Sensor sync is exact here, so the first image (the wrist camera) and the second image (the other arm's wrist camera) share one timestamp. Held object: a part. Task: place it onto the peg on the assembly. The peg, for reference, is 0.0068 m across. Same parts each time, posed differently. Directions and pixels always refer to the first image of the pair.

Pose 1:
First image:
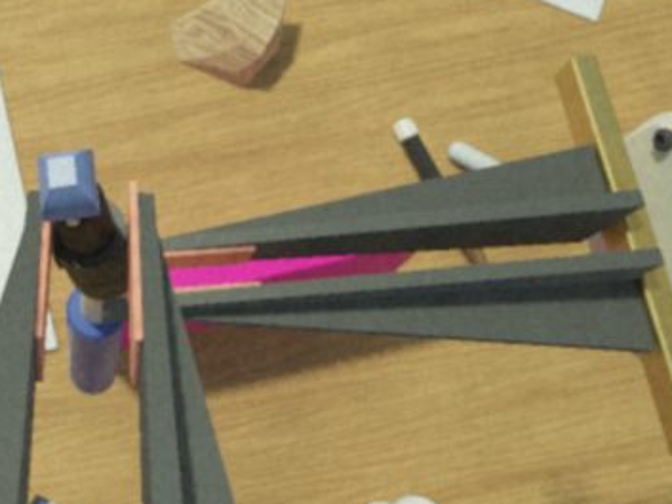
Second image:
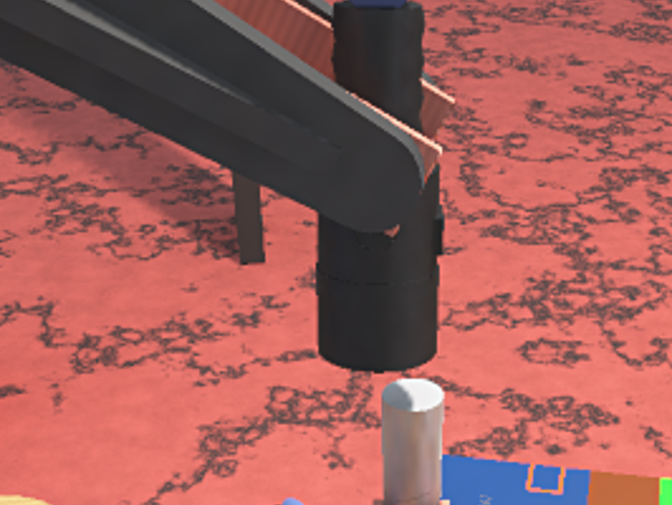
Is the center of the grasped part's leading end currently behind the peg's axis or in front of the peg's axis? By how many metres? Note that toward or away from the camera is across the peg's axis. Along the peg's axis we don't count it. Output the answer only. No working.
In front, 0.0037 m
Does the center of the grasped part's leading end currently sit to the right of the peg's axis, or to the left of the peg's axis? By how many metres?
Right, 0.0011 m
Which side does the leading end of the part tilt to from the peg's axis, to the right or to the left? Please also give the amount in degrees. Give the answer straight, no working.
Right, 8.5°

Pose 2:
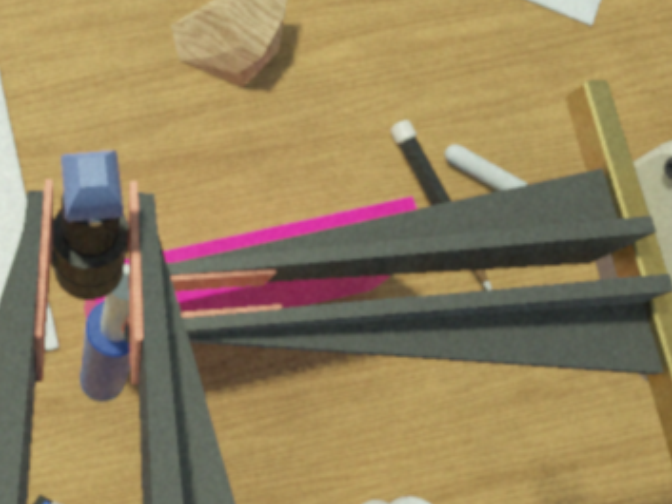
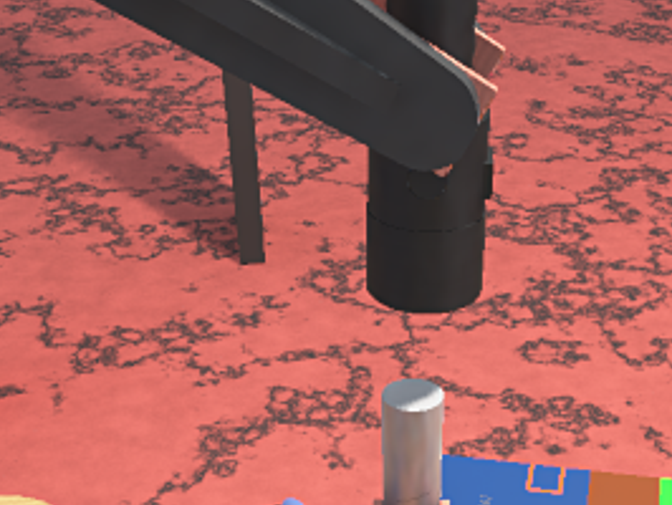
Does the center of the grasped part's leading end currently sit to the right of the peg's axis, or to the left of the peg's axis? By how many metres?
Left, 0.0072 m
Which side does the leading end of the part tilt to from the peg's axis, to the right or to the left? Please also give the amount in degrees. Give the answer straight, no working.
Right, 0.9°

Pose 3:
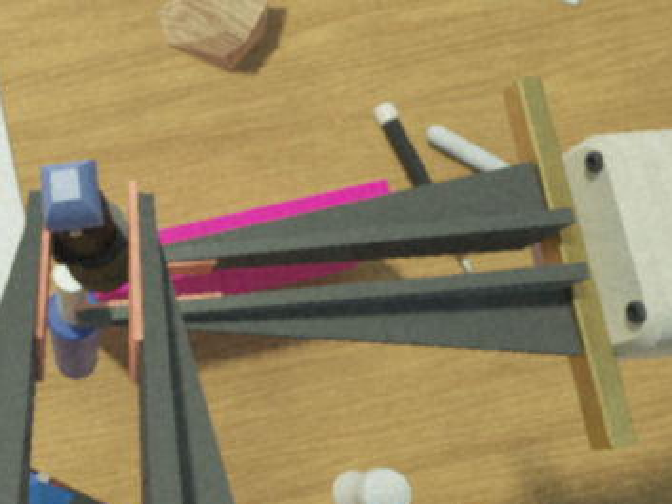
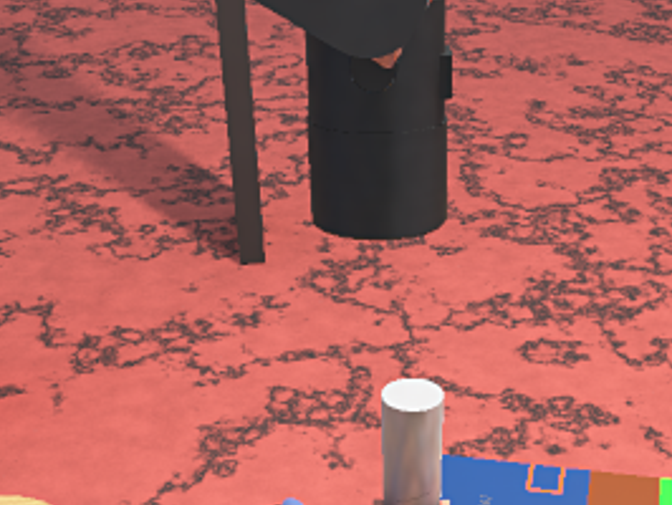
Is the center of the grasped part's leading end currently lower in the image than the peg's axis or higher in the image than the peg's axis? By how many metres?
Lower, 0.0028 m
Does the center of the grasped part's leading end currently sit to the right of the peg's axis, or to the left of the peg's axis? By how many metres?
Right, 0.0059 m
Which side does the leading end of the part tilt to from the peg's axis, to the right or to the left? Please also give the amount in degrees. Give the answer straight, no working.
Right, 7.5°

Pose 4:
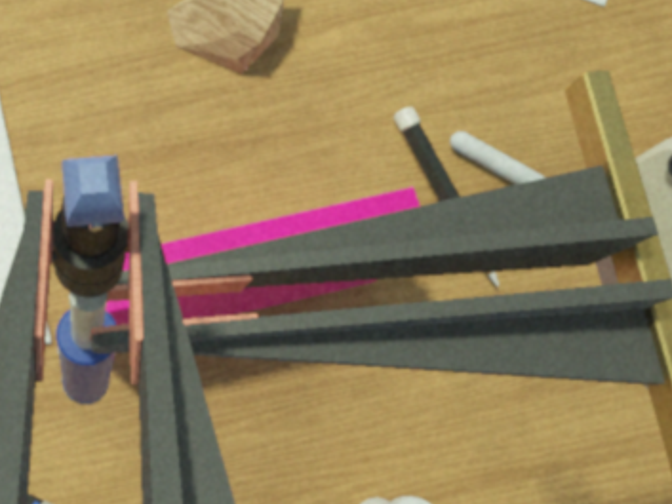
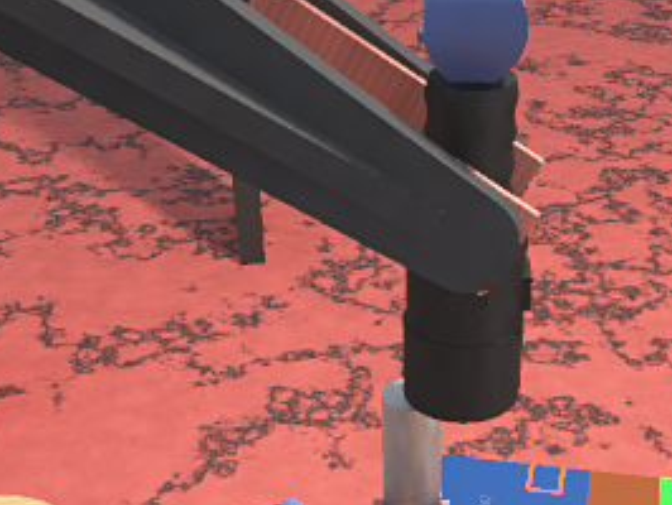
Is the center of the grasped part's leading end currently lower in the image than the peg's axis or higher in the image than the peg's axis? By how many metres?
Higher, 0.0053 m
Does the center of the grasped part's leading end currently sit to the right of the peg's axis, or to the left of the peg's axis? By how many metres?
Right, 0.0001 m
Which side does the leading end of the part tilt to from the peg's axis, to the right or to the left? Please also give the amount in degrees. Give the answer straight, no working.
Left, 0.4°

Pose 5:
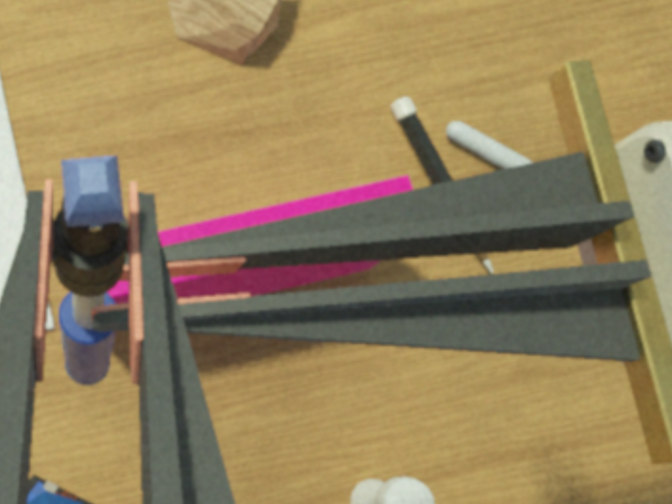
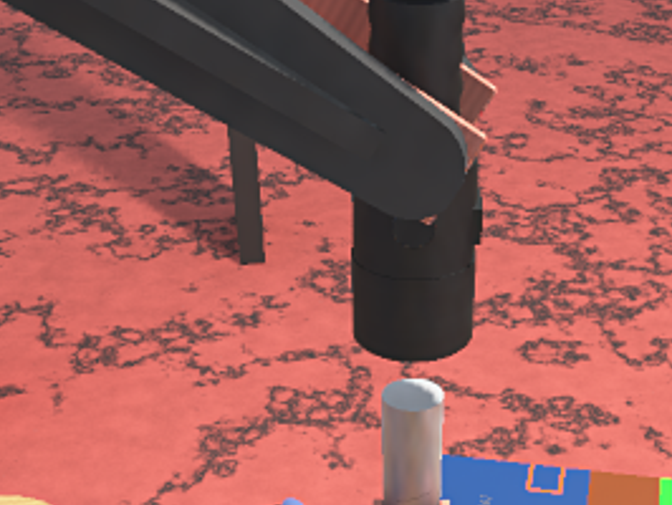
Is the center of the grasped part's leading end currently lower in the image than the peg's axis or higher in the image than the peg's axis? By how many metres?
Lower, 0.0001 m
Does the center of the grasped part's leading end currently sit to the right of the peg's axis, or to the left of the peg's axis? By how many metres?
0.0000 m
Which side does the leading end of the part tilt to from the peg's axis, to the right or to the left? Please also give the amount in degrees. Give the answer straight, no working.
Left, 0.4°
